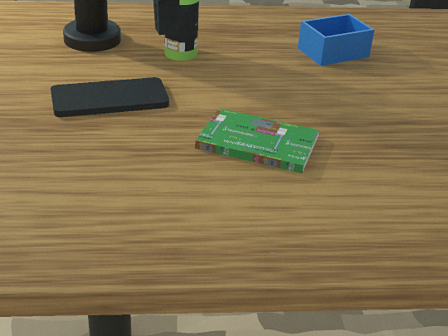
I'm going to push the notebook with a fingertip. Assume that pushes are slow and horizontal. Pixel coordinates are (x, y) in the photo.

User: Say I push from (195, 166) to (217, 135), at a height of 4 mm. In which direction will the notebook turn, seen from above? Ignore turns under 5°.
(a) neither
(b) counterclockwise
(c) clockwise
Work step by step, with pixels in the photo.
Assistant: In the photo, it goes mostly up.
The center of mass is at (258, 138).
The push's line passes left of the center of mass.
Pushing up, left of the center of mass, turns it clockwise.
Answer: c
